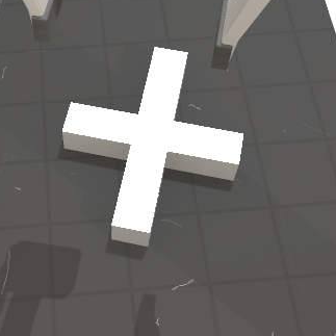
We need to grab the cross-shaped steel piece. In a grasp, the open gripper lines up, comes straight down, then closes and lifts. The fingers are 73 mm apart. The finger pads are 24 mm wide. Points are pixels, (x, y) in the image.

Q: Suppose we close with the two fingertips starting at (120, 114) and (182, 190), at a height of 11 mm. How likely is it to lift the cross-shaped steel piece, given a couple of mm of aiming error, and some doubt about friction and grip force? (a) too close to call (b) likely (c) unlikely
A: c
